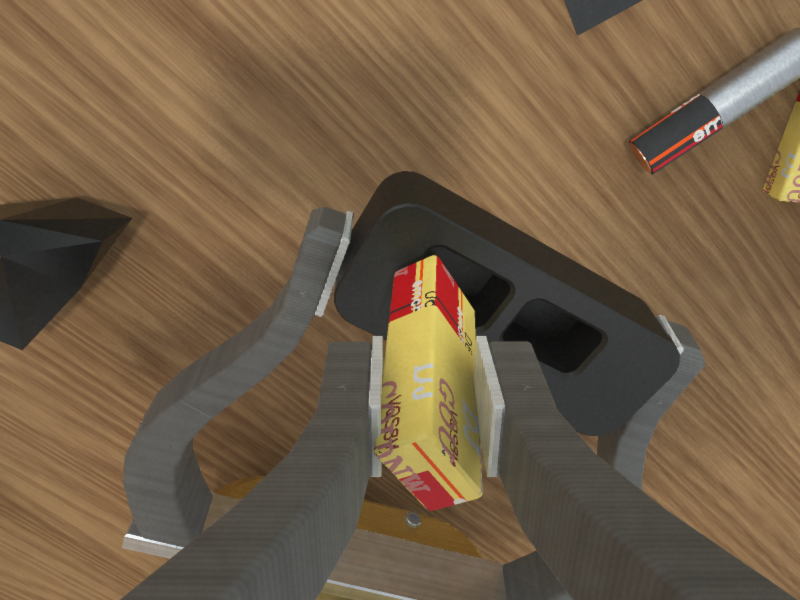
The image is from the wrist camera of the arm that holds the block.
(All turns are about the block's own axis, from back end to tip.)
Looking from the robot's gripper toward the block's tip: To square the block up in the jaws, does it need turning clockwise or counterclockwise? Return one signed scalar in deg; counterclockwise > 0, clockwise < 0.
-31.3

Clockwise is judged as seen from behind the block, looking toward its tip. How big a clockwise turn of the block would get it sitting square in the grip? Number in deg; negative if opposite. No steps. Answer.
31.3

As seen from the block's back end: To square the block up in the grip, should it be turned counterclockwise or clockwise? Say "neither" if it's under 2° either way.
clockwise

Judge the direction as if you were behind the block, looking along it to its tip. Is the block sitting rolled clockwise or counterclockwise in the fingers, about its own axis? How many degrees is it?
counterclockwise, 31.3°
